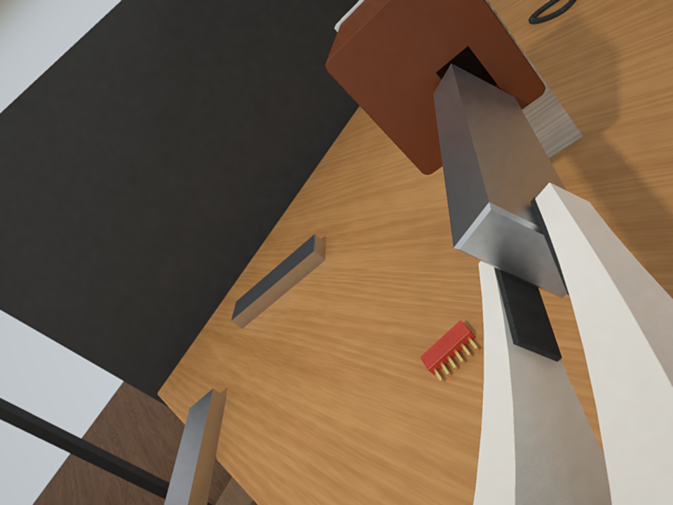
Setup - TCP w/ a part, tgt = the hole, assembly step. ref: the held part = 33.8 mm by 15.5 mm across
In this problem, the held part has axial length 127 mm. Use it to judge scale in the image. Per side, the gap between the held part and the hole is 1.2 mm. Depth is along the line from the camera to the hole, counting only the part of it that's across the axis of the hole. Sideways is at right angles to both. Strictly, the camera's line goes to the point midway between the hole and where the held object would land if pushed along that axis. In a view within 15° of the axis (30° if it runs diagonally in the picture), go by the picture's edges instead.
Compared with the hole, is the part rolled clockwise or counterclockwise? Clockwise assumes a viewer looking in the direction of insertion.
counterclockwise

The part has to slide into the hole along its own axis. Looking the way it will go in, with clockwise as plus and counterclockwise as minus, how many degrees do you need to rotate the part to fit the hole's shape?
+22°

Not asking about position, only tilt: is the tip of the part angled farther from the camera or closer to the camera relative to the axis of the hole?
farther

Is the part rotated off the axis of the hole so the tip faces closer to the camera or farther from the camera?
farther

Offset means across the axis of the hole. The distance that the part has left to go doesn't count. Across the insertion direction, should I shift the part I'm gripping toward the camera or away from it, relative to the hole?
I should shift it toward the camera.

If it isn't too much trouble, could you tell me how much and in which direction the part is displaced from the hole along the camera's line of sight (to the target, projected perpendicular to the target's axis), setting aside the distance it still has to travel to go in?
1.1 mm away from the camera

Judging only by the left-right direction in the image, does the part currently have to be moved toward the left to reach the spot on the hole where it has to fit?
No

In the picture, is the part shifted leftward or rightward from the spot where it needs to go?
It's shifted leftward.
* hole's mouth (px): [474, 88]
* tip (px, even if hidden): [473, 94]
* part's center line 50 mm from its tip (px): [487, 136]
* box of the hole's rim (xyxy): [435, 45, 512, 127]
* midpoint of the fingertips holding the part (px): [529, 231]
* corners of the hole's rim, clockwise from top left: [435, 72], [468, 45], [512, 104], [480, 127]
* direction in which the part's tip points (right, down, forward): [0.12, -0.58, 0.81]
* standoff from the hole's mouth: 3.7 mm
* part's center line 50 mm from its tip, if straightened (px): [489, 142]
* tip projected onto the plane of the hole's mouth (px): [472, 92]
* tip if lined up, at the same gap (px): [475, 91]
